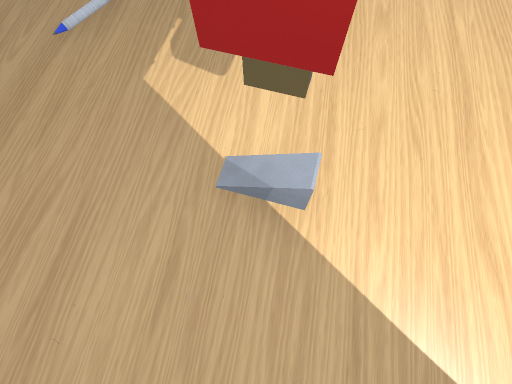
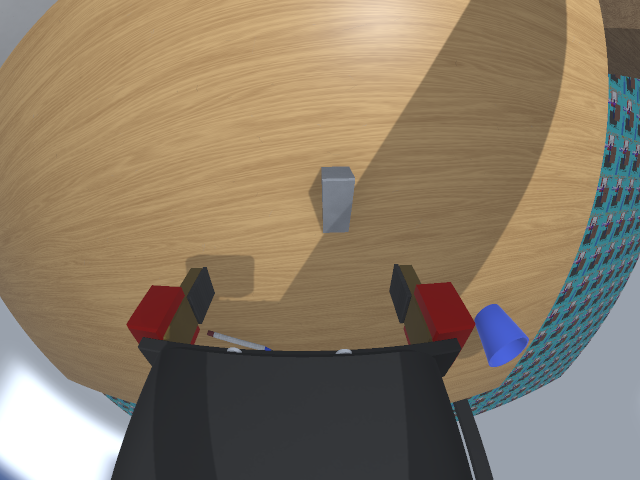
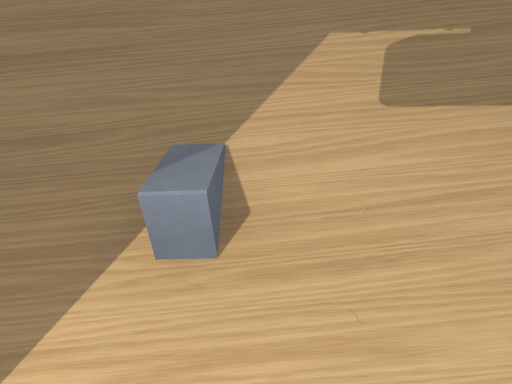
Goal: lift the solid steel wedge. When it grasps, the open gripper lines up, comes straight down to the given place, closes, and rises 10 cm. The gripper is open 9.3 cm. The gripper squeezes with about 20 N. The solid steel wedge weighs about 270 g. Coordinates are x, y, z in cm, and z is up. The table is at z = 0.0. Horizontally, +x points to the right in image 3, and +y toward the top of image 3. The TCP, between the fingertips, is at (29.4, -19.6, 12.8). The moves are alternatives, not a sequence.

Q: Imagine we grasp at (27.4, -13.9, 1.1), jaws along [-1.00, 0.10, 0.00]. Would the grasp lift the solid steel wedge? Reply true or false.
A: false

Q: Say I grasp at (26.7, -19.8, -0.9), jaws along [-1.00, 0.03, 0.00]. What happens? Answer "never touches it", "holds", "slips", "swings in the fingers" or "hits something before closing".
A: hits something before closing

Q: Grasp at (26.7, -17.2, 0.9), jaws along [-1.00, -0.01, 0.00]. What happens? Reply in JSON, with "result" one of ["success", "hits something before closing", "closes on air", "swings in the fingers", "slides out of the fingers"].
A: {"result": "success"}

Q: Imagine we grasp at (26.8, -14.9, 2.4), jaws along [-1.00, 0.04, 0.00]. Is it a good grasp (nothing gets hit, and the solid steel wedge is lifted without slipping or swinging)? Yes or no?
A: No
